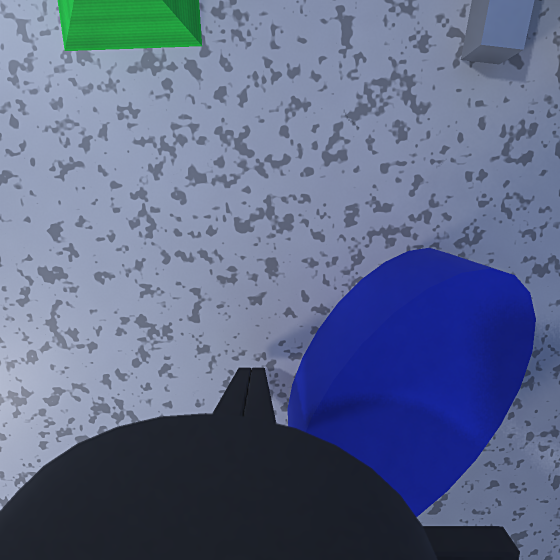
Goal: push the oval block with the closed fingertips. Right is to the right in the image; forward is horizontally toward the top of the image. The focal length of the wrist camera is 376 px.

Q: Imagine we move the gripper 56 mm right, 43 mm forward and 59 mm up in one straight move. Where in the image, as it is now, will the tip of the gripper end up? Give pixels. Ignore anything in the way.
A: [491, 312]

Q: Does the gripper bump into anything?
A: Yes
